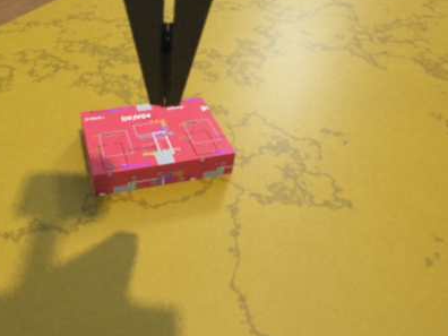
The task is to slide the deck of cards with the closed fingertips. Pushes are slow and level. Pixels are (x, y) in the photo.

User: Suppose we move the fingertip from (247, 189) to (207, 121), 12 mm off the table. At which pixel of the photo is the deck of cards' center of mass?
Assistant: (153, 141)

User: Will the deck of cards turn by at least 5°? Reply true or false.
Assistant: true
